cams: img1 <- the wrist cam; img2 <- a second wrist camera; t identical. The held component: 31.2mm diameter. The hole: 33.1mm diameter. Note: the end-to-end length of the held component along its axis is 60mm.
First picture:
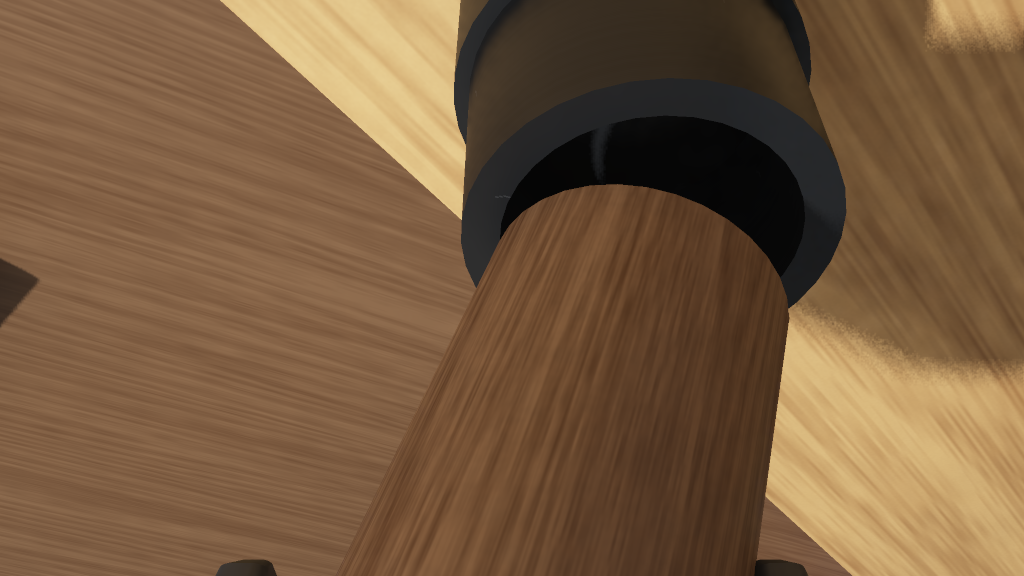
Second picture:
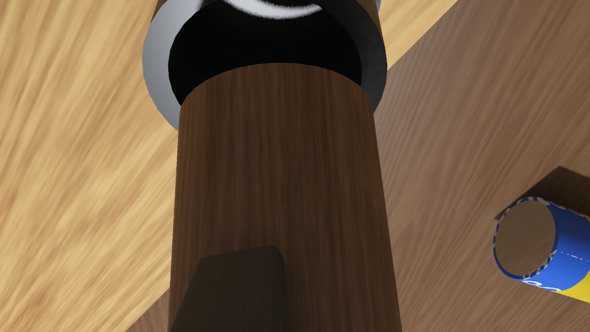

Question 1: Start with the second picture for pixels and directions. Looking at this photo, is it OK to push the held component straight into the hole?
Not yet. Swing the held component's tail end 4° to the left and 17° toward the viewer, pivoting on its tip. Shift the held component 2.2 mm to the left and 1.7 mm toward the viewer. Then push it straight in.
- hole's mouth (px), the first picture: (650, 239)
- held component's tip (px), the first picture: (633, 306)
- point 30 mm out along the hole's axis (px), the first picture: (684, 475)
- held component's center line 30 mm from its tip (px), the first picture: (558, 552)
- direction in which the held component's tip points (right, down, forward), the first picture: [0.30, -0.66, 0.69]
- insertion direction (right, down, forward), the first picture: [0.00, -0.72, 0.69]
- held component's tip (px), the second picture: (276, 121)
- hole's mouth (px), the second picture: (265, 80)
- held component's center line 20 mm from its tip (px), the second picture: (281, 238)
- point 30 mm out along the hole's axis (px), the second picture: (257, 218)
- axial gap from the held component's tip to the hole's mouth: 8.6 mm
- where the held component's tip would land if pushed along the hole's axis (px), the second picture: (278, 88)
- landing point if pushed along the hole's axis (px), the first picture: (627, 249)
